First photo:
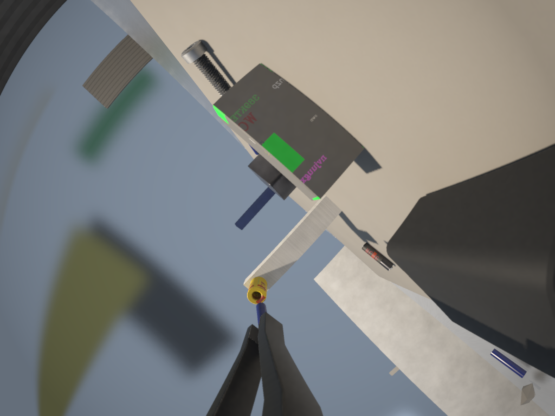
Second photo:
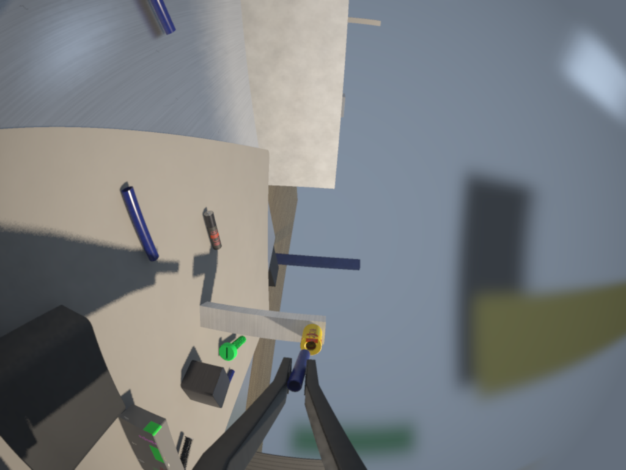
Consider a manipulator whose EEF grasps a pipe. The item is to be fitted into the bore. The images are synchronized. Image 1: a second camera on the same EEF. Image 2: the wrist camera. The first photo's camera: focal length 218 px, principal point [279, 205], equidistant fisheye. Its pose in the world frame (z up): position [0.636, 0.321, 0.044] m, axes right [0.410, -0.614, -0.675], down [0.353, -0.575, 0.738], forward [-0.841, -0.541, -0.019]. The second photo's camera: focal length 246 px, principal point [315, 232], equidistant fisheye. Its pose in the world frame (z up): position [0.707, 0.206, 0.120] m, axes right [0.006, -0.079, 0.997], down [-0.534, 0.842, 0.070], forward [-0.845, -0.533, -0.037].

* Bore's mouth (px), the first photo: [256, 295]
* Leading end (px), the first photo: [261, 306]
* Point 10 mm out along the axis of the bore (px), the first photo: [255, 300]
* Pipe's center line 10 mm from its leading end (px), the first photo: [262, 312]
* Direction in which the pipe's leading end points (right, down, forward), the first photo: [-0.15, -0.07, 0.99]
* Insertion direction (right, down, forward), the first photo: [-0.03, 0.00, 1.00]
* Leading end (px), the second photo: [304, 354]
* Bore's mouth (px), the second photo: [310, 346]
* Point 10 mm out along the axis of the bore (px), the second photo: [310, 351]
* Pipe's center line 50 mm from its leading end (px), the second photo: [295, 383]
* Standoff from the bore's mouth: 22.7 mm
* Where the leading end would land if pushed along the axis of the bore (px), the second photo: [306, 341]
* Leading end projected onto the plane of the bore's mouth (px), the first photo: [262, 295]
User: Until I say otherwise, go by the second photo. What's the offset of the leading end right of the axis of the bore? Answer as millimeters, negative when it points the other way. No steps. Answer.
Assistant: -3.8
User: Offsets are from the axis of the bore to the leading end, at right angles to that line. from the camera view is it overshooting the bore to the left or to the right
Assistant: to the left
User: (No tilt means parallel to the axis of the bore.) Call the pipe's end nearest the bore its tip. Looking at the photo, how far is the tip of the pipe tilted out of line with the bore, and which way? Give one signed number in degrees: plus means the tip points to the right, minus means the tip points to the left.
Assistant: 2.5°
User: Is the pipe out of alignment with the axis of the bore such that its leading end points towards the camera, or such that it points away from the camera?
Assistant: Away
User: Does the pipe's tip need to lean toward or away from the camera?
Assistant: It needs to lean toward the camera.
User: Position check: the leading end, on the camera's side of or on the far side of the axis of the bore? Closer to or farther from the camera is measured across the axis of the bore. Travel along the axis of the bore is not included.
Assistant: Camera's side
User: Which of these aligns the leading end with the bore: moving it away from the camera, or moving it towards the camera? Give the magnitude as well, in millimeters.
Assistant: Away, 3.6 mm
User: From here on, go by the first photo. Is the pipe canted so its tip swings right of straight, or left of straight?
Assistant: Left
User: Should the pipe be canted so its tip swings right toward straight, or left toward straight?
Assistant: Right
